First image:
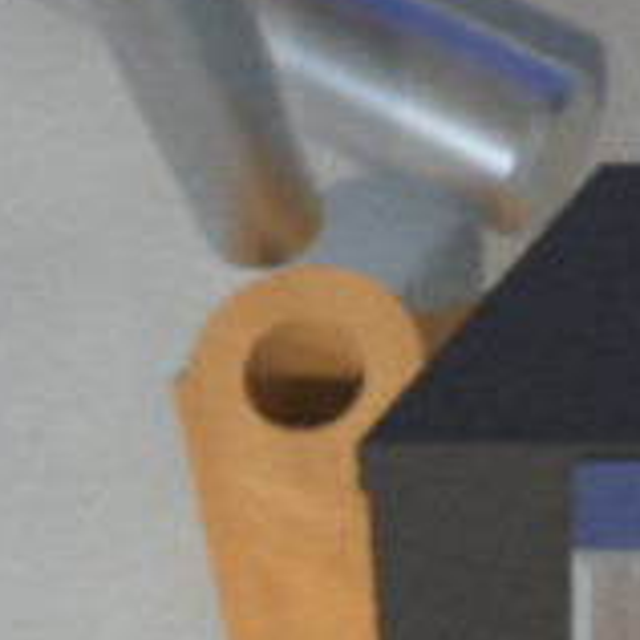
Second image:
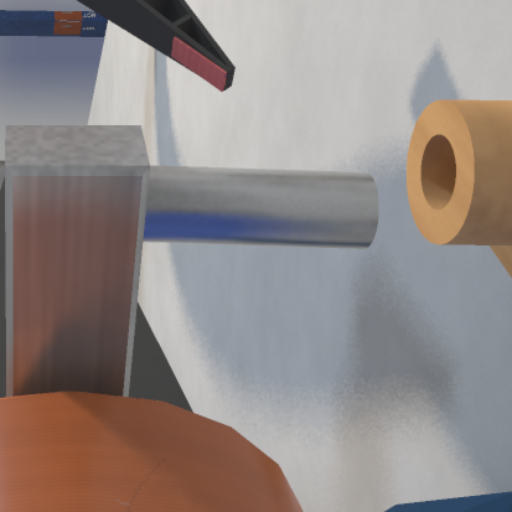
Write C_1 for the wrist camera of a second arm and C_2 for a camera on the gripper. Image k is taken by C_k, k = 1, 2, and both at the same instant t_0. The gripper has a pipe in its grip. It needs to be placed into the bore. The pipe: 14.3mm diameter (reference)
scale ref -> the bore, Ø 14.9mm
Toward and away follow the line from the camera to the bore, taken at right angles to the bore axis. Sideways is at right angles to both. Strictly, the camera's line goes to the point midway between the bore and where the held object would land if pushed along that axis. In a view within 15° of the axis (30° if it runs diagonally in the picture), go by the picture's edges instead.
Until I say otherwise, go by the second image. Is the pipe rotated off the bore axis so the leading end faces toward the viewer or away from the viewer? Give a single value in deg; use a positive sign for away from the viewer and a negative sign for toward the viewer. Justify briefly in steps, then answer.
Leading end at [364, 210]
30 mm back along its center line: [202, 205]
If it were straight, that would be at [203, 208]
The difference has a component of 0.8 px away from the viewer
At about 1.17 px/mm, that's 0.8 / 1.17 = 0.7 mm
Its tail end leans asin(0.7 / 30) = 1° that way, so its leading end points toward the viewer
Answer: -1

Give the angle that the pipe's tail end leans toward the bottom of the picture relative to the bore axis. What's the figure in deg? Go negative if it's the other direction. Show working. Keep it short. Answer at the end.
Leading end at [364, 210]
30 mm back along its center line: [202, 205]
If it were straight, that would be at [203, 208]
The difference has a component of 3.2 px toward the top of the picture
At about 5.37 px/mm, that's 3.2 / 5.37 = 0.6 mm
Its tail end leans asin(0.6 / 30) = 1° that way, so its leading end points toward the bottom of the picture
Answer: -1

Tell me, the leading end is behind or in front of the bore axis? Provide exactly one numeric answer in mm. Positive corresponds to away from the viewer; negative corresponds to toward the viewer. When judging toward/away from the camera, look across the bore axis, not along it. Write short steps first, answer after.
The second image: leading end at [364, 210], bore at [437, 172]
The first image: leading end at [260, 211], bore at [304, 373]
Let g be the gap along the axis, d the offset away from the second image's camera, and s the offset downward in the second image
s ≈ 7.5 mm
In the second image it looks 12.3 mm out along the axis: 0.9 g + 0.43 d - 0.01 s = 12.3
In the first image it looks 18.4 mm out along the axis: 0.44 g - 0.81 d + 0.38 s = 18.4
Solving: g = 18.2 mm, d = -9.3 mm
Answer: -9.3
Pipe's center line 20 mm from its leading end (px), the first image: [222, 123]
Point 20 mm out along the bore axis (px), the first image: [271, 299]
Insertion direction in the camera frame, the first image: [0.05, 0.31, 0.95]
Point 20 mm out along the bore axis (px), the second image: [336, 170]
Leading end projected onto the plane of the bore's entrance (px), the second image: [460, 211]
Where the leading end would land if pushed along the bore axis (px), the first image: [291, 284]
